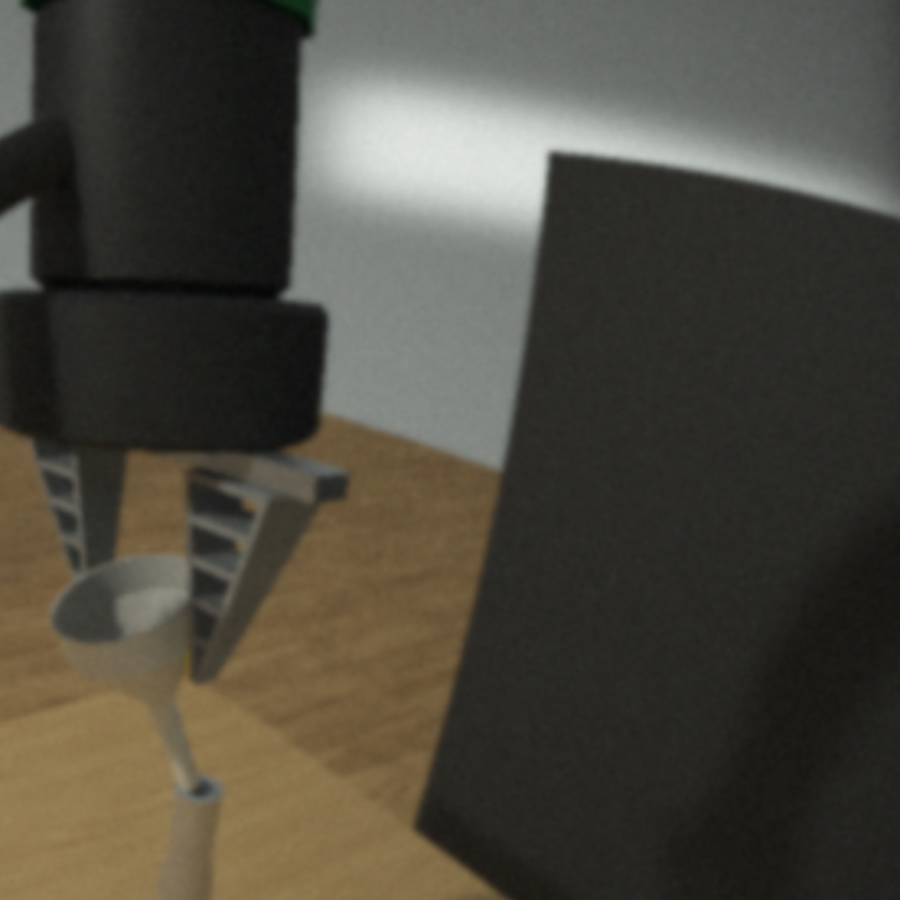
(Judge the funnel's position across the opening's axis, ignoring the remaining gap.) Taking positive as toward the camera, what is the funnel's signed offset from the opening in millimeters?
+5.5 mm

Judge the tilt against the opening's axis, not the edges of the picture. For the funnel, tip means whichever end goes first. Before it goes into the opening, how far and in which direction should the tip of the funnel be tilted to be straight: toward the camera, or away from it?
12° toward the camera

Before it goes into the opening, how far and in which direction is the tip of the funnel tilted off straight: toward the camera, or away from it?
12° away from the camera

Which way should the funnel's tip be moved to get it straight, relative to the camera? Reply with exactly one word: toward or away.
toward

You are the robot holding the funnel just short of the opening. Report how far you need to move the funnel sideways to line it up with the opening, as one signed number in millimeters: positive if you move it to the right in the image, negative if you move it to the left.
+2.7 mm

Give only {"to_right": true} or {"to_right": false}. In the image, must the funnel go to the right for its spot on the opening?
{"to_right": true}

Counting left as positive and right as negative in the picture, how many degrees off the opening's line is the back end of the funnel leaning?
19°
